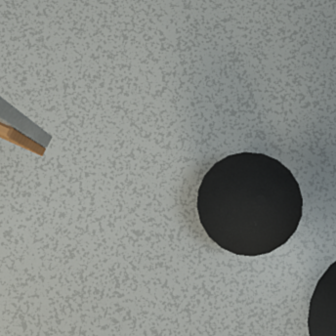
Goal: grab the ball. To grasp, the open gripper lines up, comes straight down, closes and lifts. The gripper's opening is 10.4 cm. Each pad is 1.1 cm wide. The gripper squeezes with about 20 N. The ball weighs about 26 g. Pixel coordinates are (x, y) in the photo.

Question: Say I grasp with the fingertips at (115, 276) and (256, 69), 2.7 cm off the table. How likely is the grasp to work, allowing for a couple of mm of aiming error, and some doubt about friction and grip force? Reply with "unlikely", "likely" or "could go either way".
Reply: unlikely
